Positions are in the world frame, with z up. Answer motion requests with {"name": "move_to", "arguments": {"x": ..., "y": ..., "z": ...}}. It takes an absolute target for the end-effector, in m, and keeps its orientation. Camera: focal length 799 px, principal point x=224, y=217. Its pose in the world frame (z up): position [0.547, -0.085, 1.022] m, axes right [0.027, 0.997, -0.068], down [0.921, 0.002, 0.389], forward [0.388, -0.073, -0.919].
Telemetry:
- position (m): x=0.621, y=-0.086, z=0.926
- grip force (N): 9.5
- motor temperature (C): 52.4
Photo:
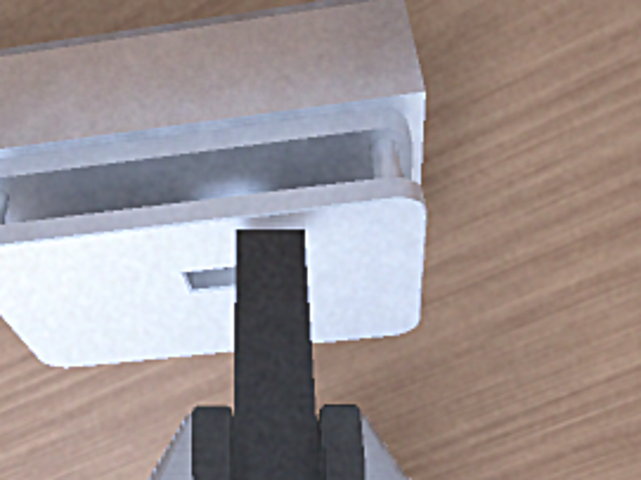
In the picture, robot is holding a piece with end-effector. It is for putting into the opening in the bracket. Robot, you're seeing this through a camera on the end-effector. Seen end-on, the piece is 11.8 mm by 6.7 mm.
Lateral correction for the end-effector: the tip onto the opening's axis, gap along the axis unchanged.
{"name": "move_to", "arguments": {"x": 0.637, "y": -0.096, "z": 0.916}}
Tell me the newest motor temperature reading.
52.4 C
